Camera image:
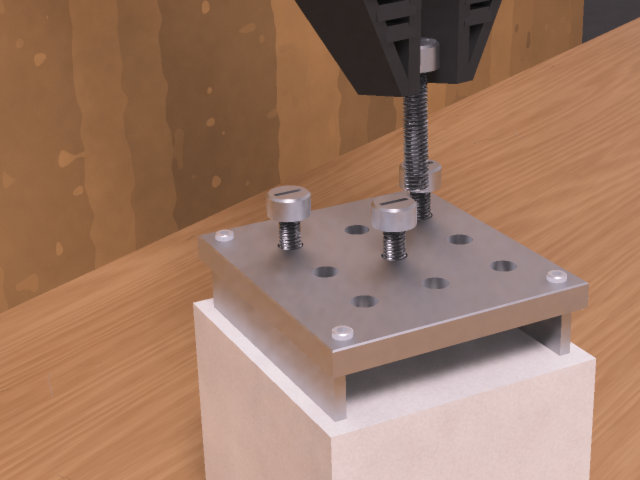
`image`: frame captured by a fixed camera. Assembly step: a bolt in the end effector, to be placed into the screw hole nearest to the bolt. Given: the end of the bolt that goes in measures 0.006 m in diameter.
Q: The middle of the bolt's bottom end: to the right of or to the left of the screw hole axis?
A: Left

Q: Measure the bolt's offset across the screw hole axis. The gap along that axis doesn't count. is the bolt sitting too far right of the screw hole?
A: no

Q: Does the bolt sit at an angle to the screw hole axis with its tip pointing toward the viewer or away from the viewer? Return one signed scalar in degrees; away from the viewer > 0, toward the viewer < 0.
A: -3

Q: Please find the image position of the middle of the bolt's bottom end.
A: (416, 188)

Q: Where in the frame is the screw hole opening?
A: (435, 283)

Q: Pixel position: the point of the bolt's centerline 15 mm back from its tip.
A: (415, 126)

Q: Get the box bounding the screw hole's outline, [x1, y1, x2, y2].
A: [421, 277, 449, 289]

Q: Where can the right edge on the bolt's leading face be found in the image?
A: (428, 188)

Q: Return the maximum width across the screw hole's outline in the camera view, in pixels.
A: 28

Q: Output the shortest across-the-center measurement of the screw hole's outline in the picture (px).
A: 12

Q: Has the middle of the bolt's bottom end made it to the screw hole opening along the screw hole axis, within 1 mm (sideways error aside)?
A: No

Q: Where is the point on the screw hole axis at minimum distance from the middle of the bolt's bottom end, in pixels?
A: (435, 188)

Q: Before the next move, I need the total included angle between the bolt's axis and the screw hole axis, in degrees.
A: 3
